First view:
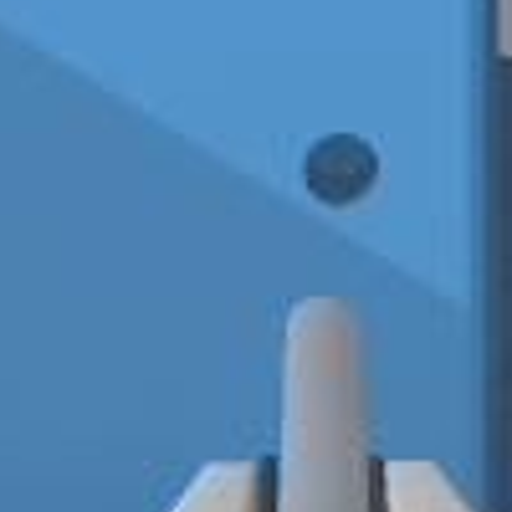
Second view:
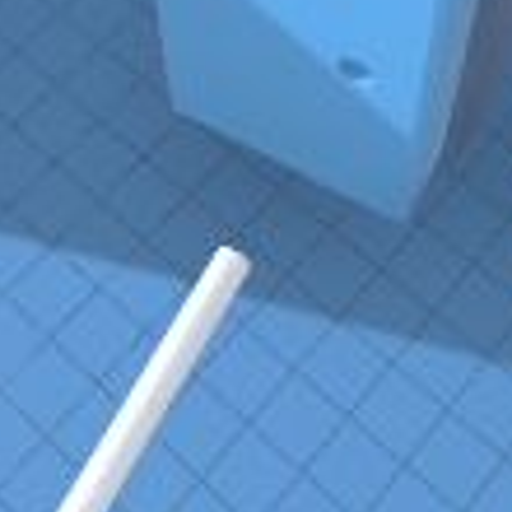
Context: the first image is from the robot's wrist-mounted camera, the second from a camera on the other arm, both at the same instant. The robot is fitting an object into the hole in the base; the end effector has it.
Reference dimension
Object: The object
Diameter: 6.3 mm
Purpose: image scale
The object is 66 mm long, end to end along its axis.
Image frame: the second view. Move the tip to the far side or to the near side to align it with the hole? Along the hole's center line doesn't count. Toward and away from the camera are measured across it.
Near side
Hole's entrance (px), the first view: [341, 170]
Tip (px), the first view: [322, 330]
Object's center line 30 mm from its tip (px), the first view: [322, 461]
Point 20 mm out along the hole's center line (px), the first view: [342, 230]
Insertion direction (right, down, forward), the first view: [0.00, -0.45, 0.89]
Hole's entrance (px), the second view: [355, 72]
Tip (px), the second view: [234, 257]
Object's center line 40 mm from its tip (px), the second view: [105, 471]
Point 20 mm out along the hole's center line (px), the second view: [304, 158]
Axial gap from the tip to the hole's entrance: 41 mm
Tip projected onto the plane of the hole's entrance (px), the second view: [345, 74]
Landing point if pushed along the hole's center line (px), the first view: [321, 194]
